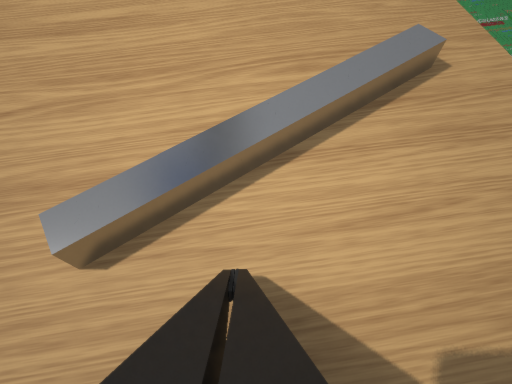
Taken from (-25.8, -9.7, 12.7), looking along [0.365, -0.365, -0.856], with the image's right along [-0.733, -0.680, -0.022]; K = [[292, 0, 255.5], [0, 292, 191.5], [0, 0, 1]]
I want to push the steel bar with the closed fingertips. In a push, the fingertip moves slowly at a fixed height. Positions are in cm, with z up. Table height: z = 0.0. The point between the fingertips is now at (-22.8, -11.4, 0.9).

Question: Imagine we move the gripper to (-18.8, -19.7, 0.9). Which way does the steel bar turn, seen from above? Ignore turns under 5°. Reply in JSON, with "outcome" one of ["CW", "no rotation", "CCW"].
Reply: {"outcome": "no rotation"}

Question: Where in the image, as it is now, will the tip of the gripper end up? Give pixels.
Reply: (290, 115)

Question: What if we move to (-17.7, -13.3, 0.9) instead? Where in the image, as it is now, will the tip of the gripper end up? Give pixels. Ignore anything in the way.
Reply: (191, 174)
